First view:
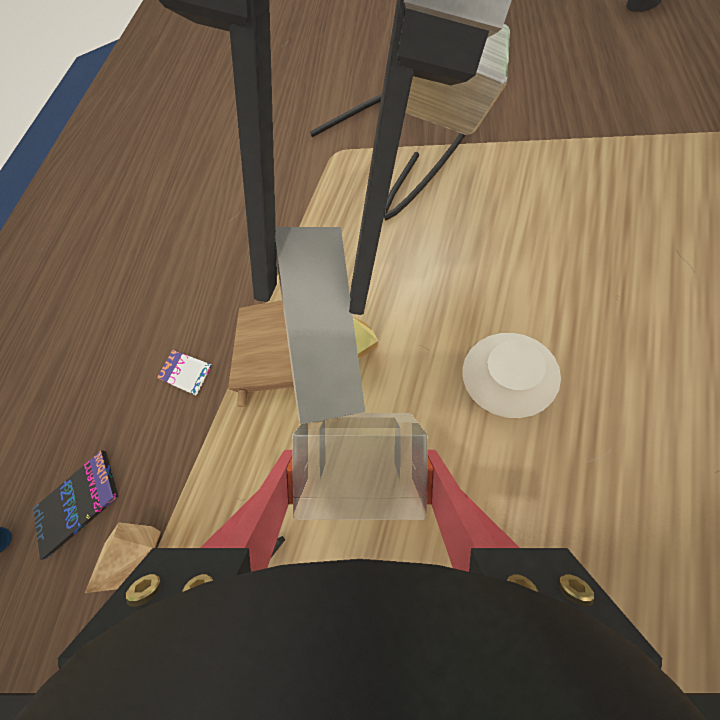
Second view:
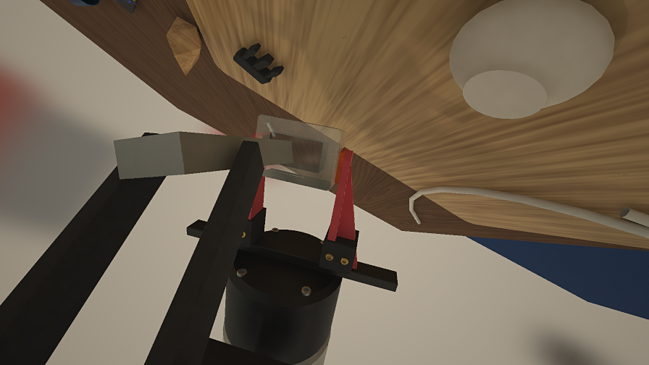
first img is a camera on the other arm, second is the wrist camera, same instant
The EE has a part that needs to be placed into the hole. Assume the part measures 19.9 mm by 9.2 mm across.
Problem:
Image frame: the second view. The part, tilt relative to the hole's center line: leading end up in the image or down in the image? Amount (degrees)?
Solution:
down, 3.9°
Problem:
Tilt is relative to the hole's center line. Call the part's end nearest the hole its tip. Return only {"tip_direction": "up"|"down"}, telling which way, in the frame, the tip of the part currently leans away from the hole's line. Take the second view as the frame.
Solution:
{"tip_direction": "down"}
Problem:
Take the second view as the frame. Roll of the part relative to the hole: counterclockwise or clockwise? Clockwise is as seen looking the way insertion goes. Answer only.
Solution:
counterclockwise
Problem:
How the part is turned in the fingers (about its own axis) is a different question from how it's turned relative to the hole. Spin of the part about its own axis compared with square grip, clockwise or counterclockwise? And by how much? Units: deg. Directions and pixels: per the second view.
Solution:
counterclockwise, 9.9°
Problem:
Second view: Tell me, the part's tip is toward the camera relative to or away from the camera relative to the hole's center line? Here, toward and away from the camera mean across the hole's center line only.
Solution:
away
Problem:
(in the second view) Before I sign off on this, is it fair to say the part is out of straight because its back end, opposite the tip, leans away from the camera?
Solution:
Yes
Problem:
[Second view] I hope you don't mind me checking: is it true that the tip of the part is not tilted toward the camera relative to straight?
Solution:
No
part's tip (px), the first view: (331, 415)
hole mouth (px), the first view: (359, 422)
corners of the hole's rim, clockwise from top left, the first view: (325, 417), (394, 417), (400, 428), (319, 428)
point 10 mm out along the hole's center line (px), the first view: (359, 391)
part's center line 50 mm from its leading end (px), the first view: (309, 257)
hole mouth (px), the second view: (294, 152)
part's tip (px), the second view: (271, 153)
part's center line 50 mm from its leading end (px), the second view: (174, 156)
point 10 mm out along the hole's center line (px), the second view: (287, 153)
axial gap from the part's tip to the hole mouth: 2.8 mm
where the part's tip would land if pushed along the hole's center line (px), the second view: (274, 153)
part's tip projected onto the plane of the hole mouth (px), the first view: (331, 424)
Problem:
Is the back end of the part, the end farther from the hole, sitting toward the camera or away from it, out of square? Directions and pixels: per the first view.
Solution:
Away from it
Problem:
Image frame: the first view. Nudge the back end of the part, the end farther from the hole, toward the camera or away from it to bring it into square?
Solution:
Toward the camera
